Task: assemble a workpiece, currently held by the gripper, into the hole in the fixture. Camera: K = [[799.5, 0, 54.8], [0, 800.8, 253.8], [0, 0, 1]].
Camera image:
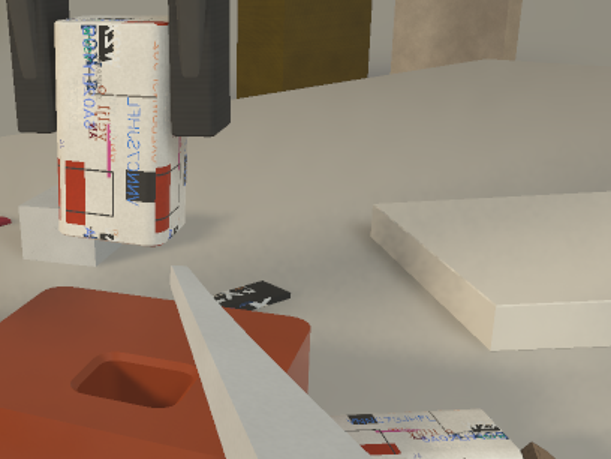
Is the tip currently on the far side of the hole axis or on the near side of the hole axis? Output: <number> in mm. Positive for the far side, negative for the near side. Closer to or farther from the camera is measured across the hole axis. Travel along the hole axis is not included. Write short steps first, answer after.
Tip at (122, 228), hole at (135, 377)
Gap along the axis ≈ 49.3 mm
Pushed straight in, it lands at (129, 390)
Its miss has a component of 12.7 px to the near side
Scale that way ≈ 1.66 px/mm
Offset = 12.7 / 1.66 = 7.7 mm
Final answer: -7.7
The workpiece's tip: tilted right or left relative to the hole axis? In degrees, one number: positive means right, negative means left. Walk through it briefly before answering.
Tip at (122, 228)
50 mm back along its center line: (123, 35)
If it were straight, that would be at (114, 36)
The difference has a component of 9.4 px right
At about 4.05 px/mm, that's 9.4 / 4.05 = 2.3 mm
Its top leans asin(2.3 / 50) = 3° that way, so its tip points left
Final answer: -3
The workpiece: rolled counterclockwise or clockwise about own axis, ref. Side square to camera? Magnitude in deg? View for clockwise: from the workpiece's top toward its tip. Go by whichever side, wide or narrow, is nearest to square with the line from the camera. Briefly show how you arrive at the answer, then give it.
Across its tip, its midline runs from (73, 221) to (173, 234)
Square to the camera, that would run from (68, 227) to (176, 228)
So it's rolled about 21° clockwise
Final answer: 21° clockwise
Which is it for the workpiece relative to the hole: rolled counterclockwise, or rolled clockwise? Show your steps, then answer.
Across its tip, its midline runs from (73, 221) to (173, 234)
Matched to the hole, that would run from (74, 221) to (172, 235)
So it's rolled about 2° counterclockwise
Final answer: Counterclockwise
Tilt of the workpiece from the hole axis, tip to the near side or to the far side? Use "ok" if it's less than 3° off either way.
ok
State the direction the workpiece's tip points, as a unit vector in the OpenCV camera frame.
[0.02, 0.94, 0.35]
